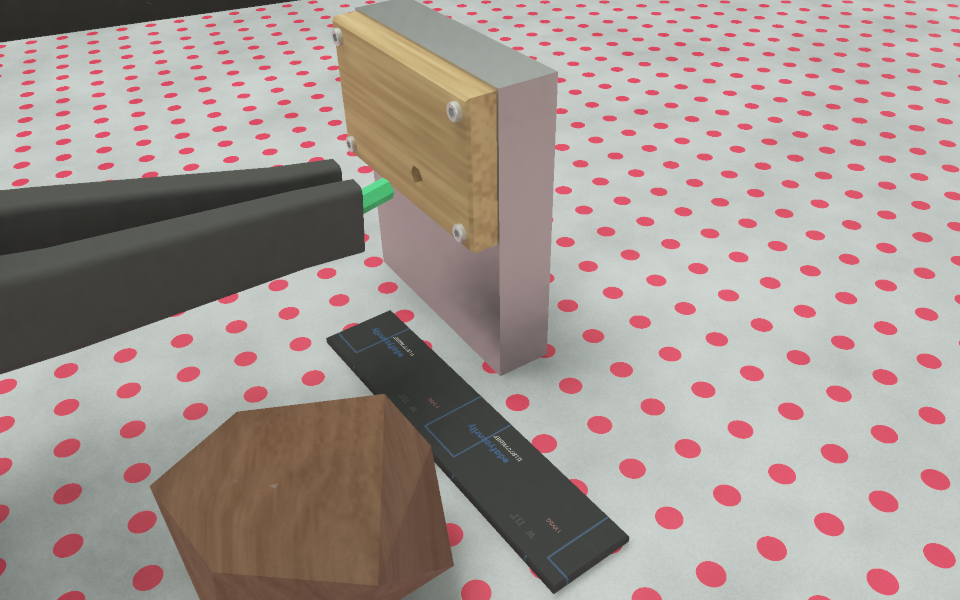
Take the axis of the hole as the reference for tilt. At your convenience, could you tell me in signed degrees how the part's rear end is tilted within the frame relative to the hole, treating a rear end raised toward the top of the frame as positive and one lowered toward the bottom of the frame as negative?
-9.3°
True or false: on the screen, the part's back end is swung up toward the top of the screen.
False
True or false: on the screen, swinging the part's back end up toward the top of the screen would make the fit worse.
False
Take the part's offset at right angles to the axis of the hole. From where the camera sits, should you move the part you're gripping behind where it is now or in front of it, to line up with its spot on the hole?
Behind
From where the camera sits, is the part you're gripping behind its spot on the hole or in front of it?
In front
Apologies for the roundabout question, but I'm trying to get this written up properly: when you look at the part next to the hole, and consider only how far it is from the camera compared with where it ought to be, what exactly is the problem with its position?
It's too close to the camera
